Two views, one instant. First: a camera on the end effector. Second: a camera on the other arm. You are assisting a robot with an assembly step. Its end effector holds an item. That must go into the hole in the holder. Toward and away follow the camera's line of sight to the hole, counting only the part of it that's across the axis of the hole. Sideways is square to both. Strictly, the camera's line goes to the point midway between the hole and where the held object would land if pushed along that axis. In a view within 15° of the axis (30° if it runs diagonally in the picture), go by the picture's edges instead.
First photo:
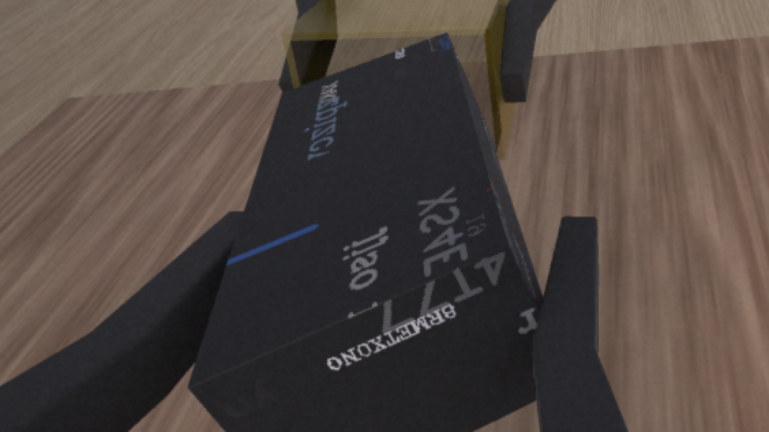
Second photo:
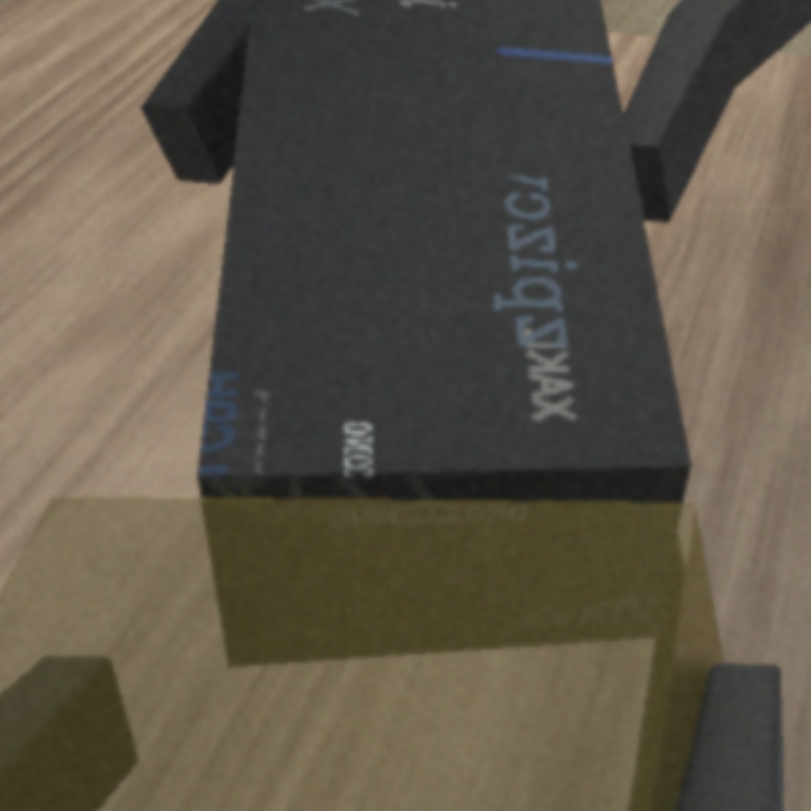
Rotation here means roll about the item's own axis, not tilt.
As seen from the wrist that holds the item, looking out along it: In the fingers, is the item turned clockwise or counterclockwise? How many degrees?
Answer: counterclockwise, 15°

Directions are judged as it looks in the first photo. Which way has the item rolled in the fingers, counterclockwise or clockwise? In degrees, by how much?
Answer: counterclockwise, 15°
